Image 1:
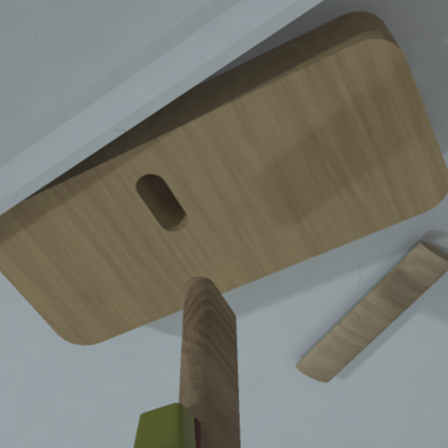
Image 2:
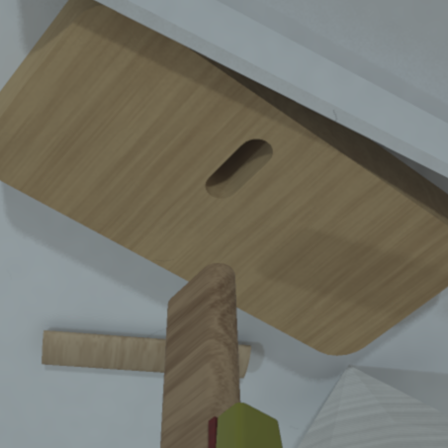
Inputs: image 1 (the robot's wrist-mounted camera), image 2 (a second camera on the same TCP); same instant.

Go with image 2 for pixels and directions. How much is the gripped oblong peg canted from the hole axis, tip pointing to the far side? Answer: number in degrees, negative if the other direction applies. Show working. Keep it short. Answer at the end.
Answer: If it were straight, the gripped oblong peg would be seen about 46° from end-on
It's seen about 45° from end-on
Its back end leans 46 - 45 = 1° to the near side, so its tip points to the far side
=> 1

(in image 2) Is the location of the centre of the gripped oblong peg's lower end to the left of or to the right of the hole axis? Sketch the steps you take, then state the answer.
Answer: Tip at x=200, y=290, hole at x=238, y=169
Gap along the axis ≈ 17.6 mm
Pushed straight in, it lands at x=198, y=225
Its miss has a component of 44.5 px left
Scale that way ≈ 5.19 px/mm
Offset = 44.5 / 5.19 = 8.6 mm
=> left

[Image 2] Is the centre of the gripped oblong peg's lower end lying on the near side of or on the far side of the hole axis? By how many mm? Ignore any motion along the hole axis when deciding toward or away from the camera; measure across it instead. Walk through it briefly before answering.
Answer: Image 2: tip at x=200, y=290, hole at x=238, y=169
Image 1: tip at x=210, y=303, hole at x=162, y=203
Let g be the gap along the axis, d the offset away from image 2's camera, and s the offset to the right in image 2
s ≈ -8.6 mm
In image 2 it looks 21.1 mm out along the axis: 0.62 g + 0.79 d + 0.04 s = 21.1
In image 1 it looks 10.3 mm across the axis (right is positive): 0.96 d + 0.29 s = 10.3
Solving: g = 17.6 mm, d = 13.3 mm
=> 13.3 mm to the far side

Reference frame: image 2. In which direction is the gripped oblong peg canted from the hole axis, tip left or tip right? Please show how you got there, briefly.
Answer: Tip at x=200, y=290
30 mm back along its center line: x=199, y=431
If it were straight, that would be at x=207, y=435
The difference has a component of 6.8 px left
At about 6.58 px/mm, that's 6.8 / 6.58 = 1.0 mm
Its back end leans asin(1.0 / 30) = 2° that way, so its tip points right
=> right
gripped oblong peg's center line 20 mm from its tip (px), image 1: x=210, y=381
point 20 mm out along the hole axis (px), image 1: x=160, y=264
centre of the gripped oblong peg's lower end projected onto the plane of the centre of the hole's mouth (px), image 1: x=207, y=249
